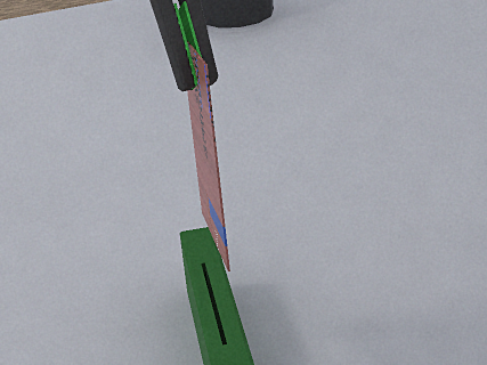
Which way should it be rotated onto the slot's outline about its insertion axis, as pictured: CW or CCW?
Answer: CW
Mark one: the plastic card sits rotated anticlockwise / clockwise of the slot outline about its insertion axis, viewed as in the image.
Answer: anticlockwise
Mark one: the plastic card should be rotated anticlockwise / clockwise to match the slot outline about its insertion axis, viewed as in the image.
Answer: clockwise
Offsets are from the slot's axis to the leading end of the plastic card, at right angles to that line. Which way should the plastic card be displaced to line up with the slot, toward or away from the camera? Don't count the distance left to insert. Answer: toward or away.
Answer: toward
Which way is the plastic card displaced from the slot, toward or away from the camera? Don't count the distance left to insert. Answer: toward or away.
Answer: away
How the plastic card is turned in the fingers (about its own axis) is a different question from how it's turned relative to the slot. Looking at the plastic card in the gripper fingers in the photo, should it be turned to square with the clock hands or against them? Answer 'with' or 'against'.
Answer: against
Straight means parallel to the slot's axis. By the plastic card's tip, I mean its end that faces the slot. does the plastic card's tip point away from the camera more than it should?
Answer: no
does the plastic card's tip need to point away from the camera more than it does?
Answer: yes
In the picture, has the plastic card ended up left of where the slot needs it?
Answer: No
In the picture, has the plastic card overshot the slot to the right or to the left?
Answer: It has overshot to the right.
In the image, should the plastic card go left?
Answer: Yes
